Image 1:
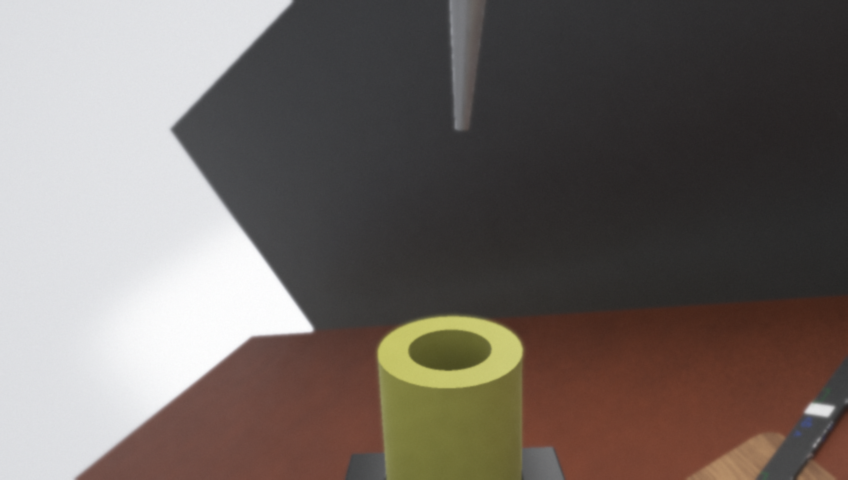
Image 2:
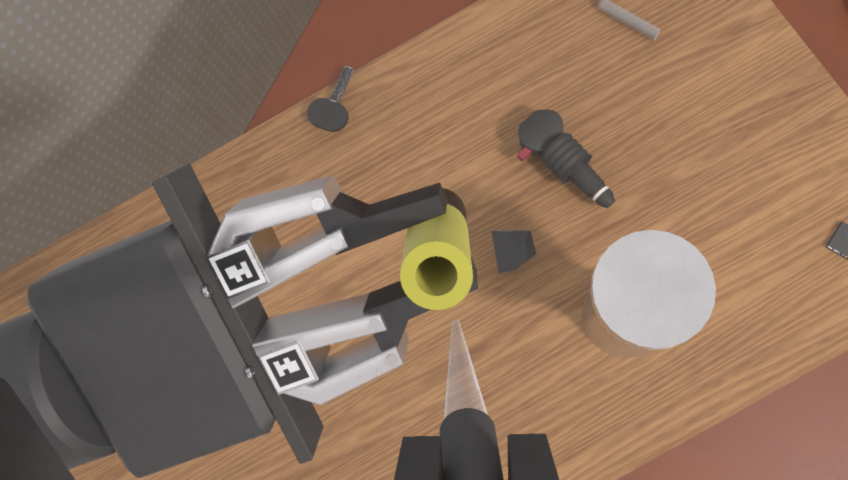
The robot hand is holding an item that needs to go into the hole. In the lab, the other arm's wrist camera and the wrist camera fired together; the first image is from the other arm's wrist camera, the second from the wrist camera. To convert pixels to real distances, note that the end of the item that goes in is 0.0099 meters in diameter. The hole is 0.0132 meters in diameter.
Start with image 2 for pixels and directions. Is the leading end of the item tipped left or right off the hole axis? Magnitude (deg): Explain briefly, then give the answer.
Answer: Leading end at (455, 322)
50 mm back along its center line: (467, 434)
If it were straight, that would be at (459, 421)
The difference has a component of 8.1 px right
At about 4.92 px/mm, that's 8.1 / 4.92 = 1.6 mm
Its rear end leans asin(1.6 / 50) = 2° that way, so its leading end points left
=> 2° left
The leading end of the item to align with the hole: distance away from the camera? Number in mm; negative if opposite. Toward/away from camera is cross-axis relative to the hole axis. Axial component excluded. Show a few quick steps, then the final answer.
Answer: Image 2: leading end at (455, 322), hole at (436, 276)
Image 1: leading end at (461, 129), hole at (449, 349)
Let g be the gap along the axis, d the offset away from image 2's camera, and s the offset to the right in image 2
s ≈ 5.5 mm
In image 2 it looks 12.2 mm out along the axis: 0.34 g + 0.94 d - 0.03 s = 12.2
In image 1 it looks 31.9 mm out along the axis: 0.87 g - 0.18 d + 0.45 s = 31.9
Solving: g = 34.0 mm, d = 0.9 mm
=> -0.9
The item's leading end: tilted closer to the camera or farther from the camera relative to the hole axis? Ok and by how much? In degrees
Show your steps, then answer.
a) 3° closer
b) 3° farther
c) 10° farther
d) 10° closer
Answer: If it were straight, the item would be seen about 24° from end-on
It's seen about 27° from end-on
Its rear end leans 27 - 24 = 3° farther from the camera, so its leading end points closer to the camera
=> a
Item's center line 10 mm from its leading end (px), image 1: (464, 60)
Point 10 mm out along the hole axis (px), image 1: (447, 291)
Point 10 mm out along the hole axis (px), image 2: (436, 287)
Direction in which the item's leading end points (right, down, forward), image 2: [-0.01, -0.34, 0.94]
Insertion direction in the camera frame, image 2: [0.03, -0.29, 0.96]
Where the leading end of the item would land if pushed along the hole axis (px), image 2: (454, 278)
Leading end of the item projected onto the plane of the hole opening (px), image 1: (466, 334)
